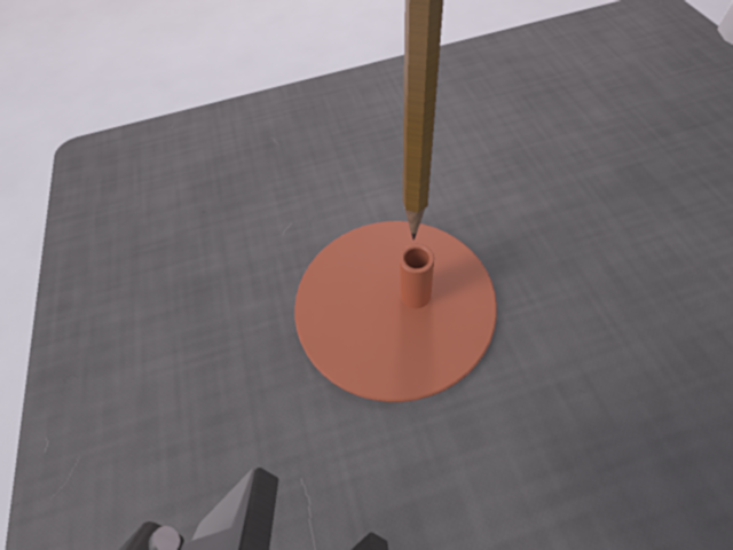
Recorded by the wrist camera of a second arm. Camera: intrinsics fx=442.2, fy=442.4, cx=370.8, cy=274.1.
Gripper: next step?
Tilt the gripped pencil's tail end 4 degrees closer to the camera, pivoting on its lower end. Shift the gripped pencil 1.6 mm right and 5.9 mm closer to the camera. Then guide it straight in.
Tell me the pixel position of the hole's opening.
x=416, y=257
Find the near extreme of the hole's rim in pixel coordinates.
x=416, y=268
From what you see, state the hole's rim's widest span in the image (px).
25 px
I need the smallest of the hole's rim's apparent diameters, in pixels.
21 px
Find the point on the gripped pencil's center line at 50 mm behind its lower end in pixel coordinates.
x=417, y=149
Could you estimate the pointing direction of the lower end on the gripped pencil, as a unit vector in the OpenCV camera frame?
[0.05, 0.58, 0.81]
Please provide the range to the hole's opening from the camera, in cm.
20.3 cm
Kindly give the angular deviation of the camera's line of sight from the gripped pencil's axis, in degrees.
40 degrees
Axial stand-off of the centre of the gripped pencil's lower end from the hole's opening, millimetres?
6.1 mm
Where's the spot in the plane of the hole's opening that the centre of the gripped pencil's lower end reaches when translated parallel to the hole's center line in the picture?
x=413, y=246
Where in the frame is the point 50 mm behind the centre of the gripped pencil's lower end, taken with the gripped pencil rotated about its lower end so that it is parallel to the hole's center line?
x=414, y=156
